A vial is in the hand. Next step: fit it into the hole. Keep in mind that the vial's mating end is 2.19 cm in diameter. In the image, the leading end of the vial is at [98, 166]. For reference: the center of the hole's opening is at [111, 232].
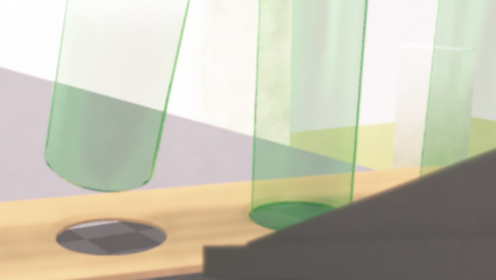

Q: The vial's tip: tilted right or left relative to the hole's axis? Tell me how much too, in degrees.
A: left, 10.3°

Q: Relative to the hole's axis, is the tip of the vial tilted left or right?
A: left

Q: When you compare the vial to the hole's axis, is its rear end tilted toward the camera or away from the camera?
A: toward

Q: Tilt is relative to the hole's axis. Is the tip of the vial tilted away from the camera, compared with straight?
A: Yes

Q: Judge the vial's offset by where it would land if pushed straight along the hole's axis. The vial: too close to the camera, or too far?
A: Too far

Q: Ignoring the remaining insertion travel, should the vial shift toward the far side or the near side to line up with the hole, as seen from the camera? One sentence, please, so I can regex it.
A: It should shift toward the near side.

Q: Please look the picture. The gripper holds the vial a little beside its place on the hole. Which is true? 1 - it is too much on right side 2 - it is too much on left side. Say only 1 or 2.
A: 2

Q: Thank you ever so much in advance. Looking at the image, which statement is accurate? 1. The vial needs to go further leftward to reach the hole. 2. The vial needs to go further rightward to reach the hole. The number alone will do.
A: 2
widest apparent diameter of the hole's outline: 112 px
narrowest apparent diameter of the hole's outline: 37 px
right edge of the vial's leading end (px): [147, 173]
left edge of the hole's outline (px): [55, 233]
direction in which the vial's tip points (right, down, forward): [-0.22, 0.82, 0.52]
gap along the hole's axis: 12.9 mm
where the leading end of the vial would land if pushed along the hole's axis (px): [100, 227]
